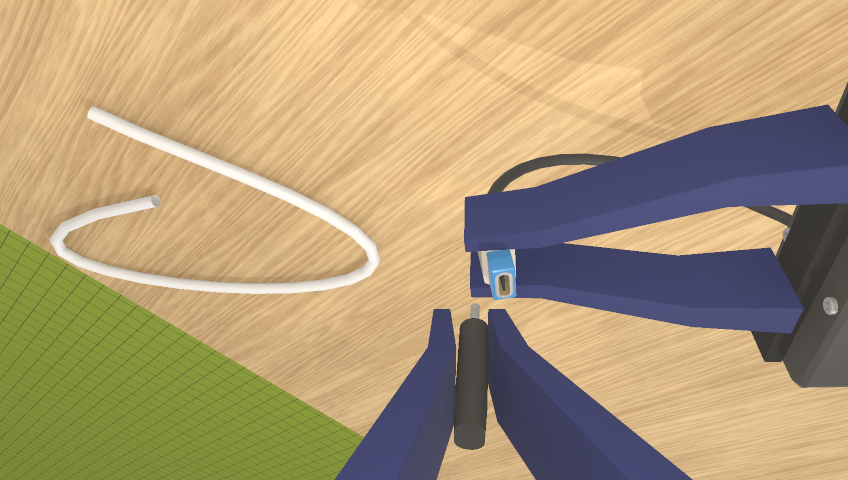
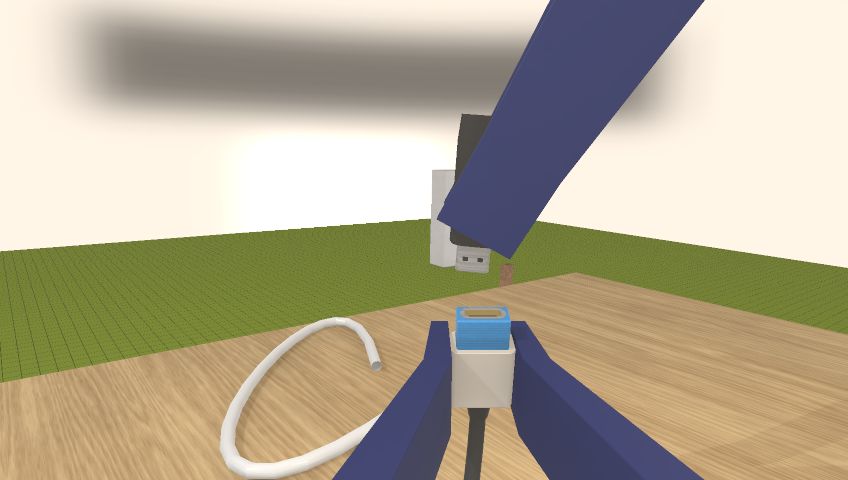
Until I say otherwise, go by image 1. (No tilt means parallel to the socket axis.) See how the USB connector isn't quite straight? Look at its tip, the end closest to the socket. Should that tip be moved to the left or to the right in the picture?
Left
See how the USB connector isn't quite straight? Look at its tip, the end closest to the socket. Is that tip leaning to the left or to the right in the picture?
Right
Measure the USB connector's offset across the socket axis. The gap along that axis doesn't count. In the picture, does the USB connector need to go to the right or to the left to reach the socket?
It needs to go to the right.
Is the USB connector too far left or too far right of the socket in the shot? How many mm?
Left, 9.7 mm
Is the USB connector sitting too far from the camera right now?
Yes
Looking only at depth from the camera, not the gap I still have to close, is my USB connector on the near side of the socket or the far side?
It's on the far side.
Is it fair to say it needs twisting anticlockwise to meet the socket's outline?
Yes
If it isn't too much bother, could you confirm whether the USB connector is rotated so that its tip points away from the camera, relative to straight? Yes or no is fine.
Yes
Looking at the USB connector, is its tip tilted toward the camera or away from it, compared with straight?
away
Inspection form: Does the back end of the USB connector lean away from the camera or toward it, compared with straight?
The back end leans 5° toward the camera.
